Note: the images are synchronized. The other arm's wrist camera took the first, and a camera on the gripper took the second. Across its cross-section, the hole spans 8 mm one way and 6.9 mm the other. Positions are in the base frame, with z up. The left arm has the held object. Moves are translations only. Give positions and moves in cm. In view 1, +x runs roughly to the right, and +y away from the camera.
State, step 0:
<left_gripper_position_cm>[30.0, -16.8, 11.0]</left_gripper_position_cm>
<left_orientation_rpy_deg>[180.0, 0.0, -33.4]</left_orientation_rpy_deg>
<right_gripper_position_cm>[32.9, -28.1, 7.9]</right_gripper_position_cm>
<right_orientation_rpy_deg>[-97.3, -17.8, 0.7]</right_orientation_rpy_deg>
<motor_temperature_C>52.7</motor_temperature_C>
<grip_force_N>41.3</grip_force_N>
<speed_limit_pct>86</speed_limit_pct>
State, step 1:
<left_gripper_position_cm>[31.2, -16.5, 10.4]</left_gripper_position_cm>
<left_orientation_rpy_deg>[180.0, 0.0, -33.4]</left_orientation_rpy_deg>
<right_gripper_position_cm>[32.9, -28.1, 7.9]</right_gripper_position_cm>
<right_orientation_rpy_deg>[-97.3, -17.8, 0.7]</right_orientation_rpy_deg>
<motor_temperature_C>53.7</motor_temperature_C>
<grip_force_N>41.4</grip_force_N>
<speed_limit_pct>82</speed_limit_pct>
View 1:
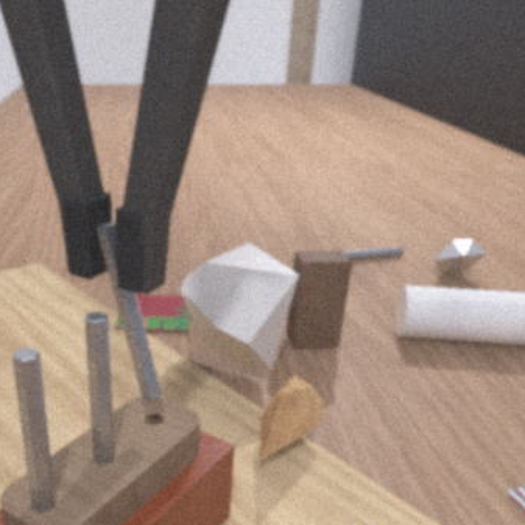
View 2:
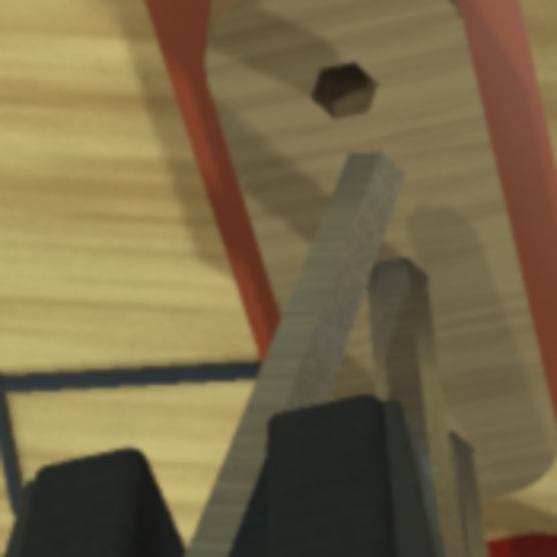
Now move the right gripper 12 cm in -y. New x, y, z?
[32.9, -40.1, 7.9]
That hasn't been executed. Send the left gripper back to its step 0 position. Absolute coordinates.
[30.0, -16.8, 11.0]
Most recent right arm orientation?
[-97.3, -17.8, 0.7]
